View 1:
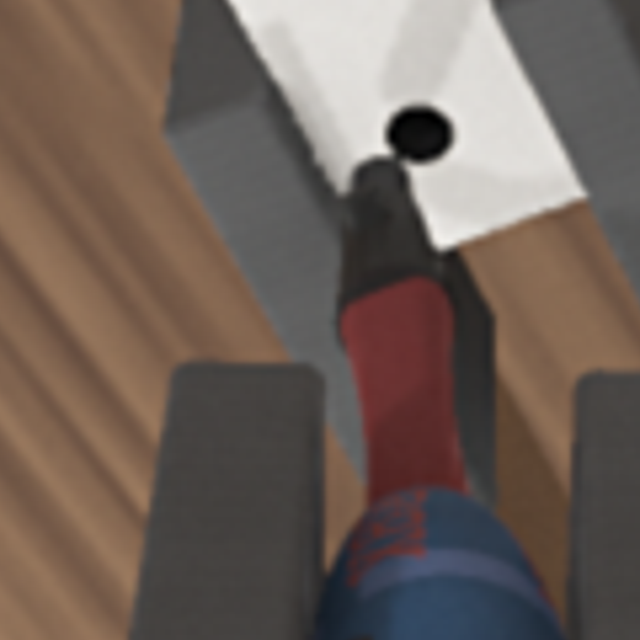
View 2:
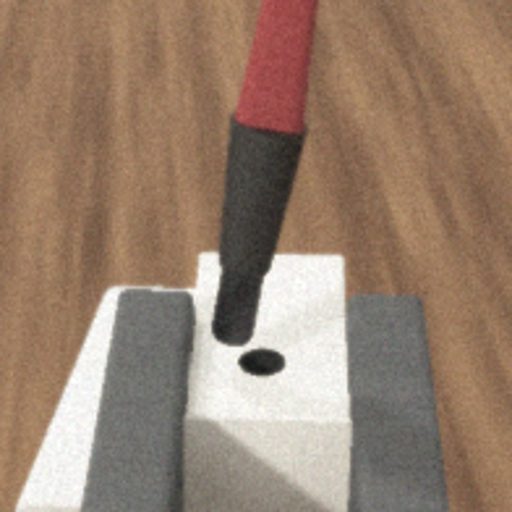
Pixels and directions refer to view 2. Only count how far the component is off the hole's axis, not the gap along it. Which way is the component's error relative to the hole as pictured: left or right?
Left
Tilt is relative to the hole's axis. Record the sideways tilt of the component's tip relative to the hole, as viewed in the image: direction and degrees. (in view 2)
Left, 8°
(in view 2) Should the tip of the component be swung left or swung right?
It should be swung right.
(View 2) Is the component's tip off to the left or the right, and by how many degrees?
The left, 8°
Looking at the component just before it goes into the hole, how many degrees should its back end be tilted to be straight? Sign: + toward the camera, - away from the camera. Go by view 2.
+8°
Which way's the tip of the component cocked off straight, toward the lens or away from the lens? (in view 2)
Toward
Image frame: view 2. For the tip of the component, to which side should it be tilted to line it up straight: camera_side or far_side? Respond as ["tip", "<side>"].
["tip", "far_side"]
